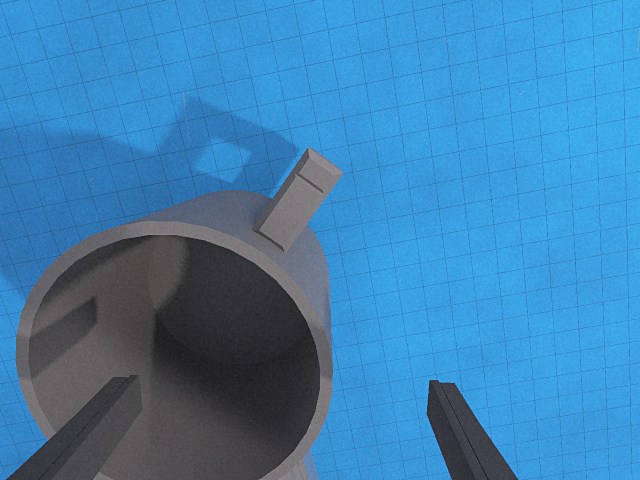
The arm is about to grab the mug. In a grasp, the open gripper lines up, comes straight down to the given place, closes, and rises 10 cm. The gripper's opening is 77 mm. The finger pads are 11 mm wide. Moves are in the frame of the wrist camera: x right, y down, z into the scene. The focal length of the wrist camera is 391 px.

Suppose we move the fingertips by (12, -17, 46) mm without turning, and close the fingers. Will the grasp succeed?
Yes

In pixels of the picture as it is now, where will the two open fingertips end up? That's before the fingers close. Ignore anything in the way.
(227, 302) and (425, 305)

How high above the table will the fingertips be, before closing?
31 mm

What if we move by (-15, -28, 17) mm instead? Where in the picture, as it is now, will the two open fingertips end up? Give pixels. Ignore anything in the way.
(118, 280) and (363, 283)

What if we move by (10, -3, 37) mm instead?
(215, 343) and (426, 346)

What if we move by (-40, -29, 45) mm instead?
(91, 272) and (292, 275)

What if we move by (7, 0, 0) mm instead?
(168, 391) and (454, 396)
